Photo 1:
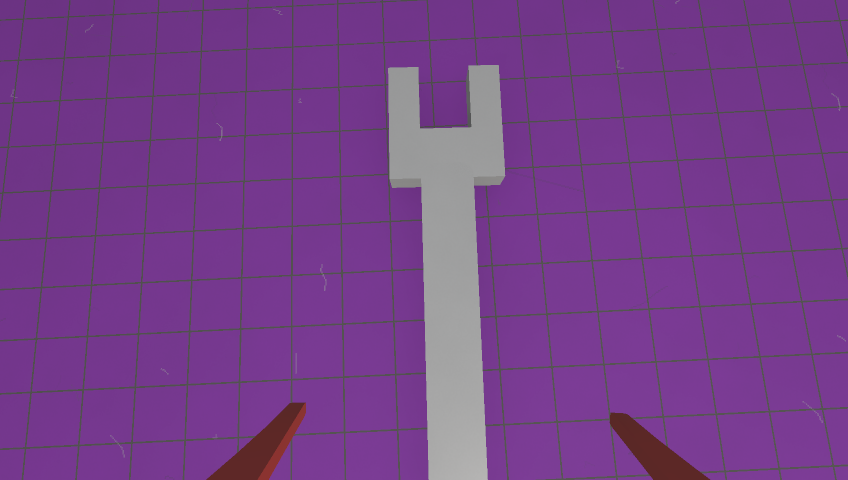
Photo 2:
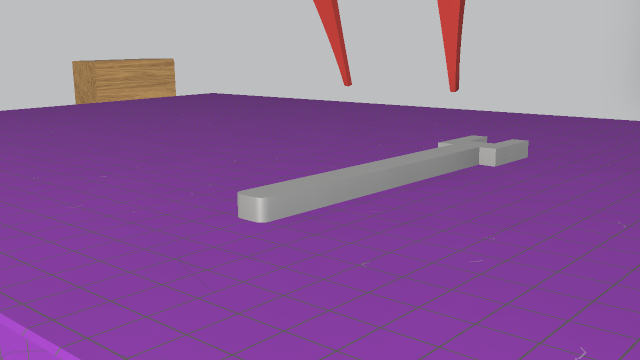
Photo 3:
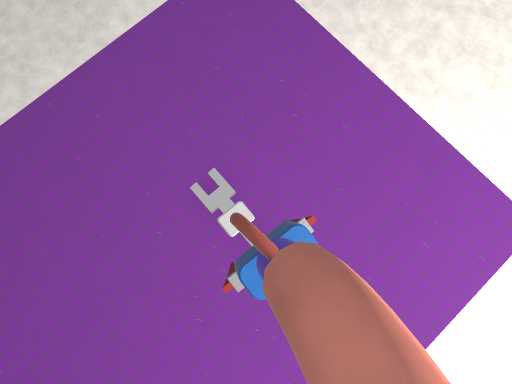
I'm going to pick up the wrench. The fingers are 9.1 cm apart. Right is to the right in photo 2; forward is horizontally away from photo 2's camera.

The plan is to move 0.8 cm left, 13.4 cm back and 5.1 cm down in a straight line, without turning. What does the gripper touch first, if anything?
Nothing
